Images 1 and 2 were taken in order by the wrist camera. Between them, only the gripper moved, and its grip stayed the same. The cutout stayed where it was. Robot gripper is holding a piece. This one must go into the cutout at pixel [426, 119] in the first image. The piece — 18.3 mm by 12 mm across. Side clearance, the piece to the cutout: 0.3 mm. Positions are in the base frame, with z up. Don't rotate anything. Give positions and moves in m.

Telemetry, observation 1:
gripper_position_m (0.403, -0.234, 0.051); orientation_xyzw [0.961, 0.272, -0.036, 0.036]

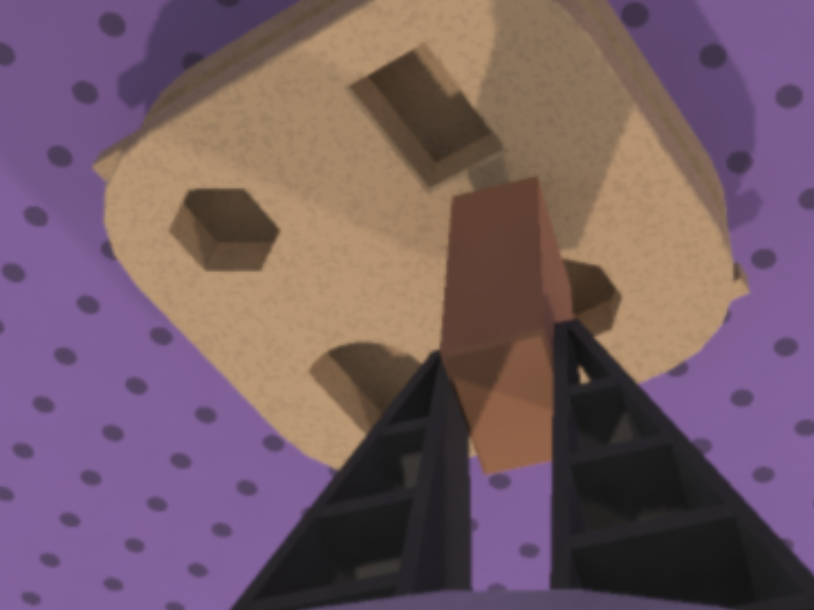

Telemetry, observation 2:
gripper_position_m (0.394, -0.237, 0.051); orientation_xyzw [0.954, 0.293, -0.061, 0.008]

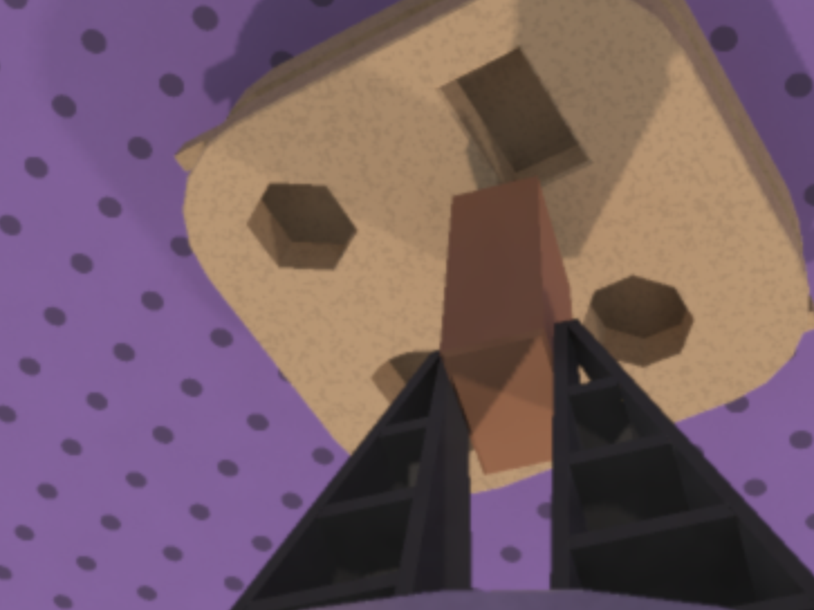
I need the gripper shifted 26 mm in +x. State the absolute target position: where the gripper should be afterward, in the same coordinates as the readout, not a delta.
(0.420, -0.237, 0.051)
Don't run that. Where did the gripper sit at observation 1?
(0.403, -0.234, 0.051)
